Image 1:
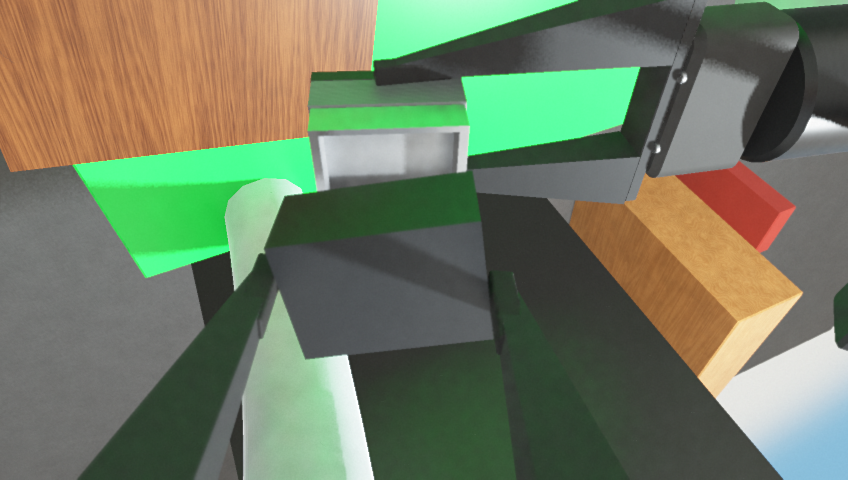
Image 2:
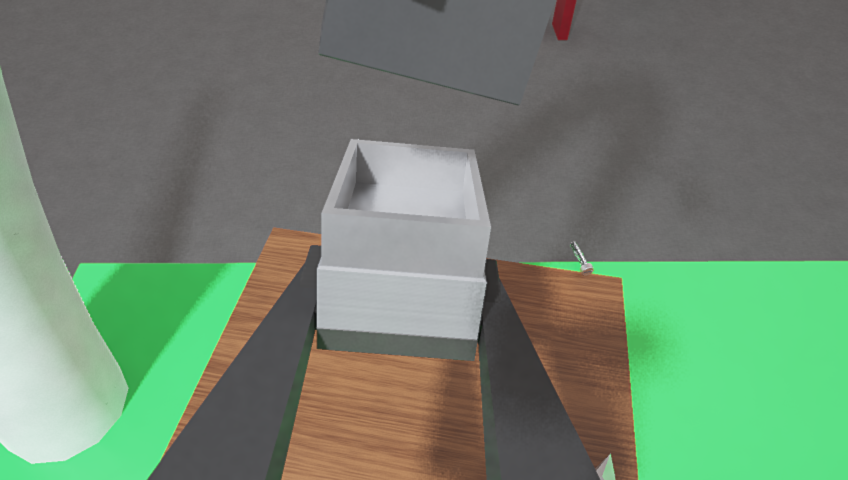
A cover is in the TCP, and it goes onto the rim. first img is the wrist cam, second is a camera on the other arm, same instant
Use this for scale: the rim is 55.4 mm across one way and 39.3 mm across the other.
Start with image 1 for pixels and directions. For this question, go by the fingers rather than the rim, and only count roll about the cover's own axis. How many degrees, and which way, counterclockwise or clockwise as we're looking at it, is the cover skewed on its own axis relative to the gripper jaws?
14 degrees counterclockwise
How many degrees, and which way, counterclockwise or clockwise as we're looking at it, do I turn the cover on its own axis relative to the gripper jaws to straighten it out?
14 degrees clockwise
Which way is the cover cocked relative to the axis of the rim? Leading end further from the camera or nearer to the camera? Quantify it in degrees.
Further, 10°
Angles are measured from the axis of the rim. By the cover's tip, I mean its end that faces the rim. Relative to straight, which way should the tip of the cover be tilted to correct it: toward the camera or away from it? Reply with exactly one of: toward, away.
toward
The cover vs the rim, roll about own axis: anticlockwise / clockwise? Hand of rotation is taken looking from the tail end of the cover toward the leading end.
Anticlockwise
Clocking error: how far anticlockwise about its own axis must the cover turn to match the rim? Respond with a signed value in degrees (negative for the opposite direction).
-9
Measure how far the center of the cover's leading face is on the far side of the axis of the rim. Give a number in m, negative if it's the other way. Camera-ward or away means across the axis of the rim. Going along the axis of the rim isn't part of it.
0.0034
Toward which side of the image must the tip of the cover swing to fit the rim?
Left
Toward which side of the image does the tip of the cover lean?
Right
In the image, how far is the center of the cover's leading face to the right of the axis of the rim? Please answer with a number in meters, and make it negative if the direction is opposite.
-0.0015
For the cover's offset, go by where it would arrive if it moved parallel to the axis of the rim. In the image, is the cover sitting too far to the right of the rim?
No
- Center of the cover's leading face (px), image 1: [389, 239]
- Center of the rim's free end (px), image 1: [390, 174]
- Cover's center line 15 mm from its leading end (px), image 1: [387, 266]
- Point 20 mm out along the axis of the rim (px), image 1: [392, 210]
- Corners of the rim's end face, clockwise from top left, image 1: [307, 130], [469, 125], [462, 211], [320, 216]
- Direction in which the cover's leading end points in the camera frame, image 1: [0.00, -0.57, 0.82]
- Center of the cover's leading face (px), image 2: [405, 59]
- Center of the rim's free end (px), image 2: [410, 176]
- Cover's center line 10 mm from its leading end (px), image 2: [416, 17]
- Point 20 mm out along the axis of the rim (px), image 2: [416, 103]
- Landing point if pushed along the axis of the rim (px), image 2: [397, 173]
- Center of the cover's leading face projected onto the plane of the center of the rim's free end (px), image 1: [387, 181]
